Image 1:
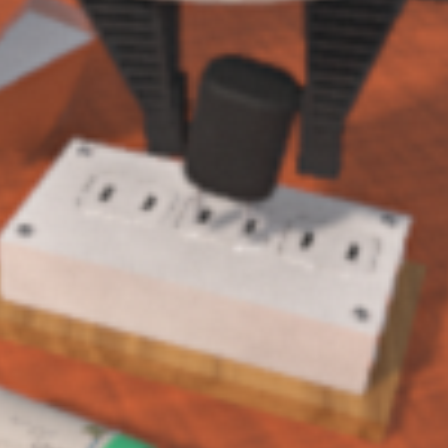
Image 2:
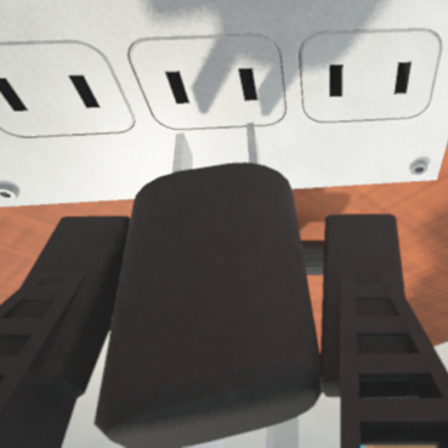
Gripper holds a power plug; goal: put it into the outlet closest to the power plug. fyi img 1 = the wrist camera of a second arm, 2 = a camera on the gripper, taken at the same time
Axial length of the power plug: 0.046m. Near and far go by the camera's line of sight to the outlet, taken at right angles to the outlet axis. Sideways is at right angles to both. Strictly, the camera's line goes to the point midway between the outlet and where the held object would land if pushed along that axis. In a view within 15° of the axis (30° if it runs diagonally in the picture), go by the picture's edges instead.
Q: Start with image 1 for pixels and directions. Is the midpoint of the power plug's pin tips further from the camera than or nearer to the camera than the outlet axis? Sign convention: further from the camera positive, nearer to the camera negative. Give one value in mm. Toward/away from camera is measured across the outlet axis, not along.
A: -8.6
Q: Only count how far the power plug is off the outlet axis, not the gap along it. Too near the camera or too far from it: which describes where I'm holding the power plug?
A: Too near the camera.
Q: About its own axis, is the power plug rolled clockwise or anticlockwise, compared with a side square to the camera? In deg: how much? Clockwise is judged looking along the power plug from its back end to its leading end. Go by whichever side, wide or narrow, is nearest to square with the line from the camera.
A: Can't tell exactly from this view: probably between 15° clockwise and 20° anticlockwise. A closer look or another angle would help.
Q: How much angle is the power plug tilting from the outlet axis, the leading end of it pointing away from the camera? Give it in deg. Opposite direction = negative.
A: 2
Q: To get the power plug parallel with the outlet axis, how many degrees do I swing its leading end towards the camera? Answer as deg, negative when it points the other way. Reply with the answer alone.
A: 2
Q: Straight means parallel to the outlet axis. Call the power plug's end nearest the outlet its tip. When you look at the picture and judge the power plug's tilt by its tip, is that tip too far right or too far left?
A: The tip is too far left.
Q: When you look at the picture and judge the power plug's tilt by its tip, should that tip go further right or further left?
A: The tip should go further right.
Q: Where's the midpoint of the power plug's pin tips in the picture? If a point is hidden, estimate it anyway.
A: (218, 225)
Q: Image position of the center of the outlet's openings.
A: (227, 221)
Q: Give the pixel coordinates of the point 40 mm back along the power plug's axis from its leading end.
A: (247, 99)
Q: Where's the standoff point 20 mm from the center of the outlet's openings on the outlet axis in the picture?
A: (232, 160)
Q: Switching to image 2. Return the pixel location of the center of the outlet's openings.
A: (213, 86)
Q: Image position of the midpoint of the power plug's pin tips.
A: (219, 138)
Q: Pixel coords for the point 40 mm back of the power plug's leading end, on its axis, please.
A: (220, 359)
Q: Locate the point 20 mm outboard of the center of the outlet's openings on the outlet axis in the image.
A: (195, 167)
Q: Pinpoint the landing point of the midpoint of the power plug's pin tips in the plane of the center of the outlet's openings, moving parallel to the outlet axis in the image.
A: (221, 123)
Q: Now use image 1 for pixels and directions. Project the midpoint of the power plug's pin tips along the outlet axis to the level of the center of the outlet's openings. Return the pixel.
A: (217, 239)
